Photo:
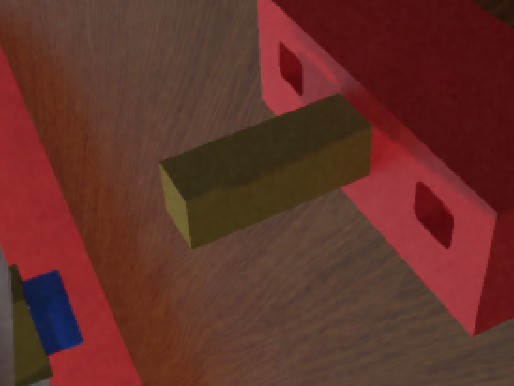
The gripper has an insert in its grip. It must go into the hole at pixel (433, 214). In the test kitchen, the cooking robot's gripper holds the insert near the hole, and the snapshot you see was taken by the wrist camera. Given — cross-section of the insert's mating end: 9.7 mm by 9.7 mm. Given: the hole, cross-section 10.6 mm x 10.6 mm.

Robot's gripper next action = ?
Swing the insert's tail end 2° toward the bottom of the picture and 3° toward the viewer, pivoting on its tip. Turn it 22° clockwise, as seen from its tail end. Shift the insert 10 mm toward the bottom of the picture and 15 mm away from the viewer. Then guide it straight in.
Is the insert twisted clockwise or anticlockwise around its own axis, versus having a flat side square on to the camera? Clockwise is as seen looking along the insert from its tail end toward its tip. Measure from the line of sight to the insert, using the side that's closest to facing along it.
Clockwise
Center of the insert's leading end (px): (70, 304)
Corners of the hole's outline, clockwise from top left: (417, 176), (455, 214), (449, 253), (412, 215)
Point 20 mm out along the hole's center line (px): (337, 256)
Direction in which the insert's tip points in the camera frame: [0.94, -0.33, 0.11]
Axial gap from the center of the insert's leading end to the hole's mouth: 68 mm
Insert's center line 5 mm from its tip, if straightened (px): (40, 317)
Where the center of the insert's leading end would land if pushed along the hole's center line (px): (445, 148)
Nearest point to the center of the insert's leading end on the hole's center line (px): (87, 364)
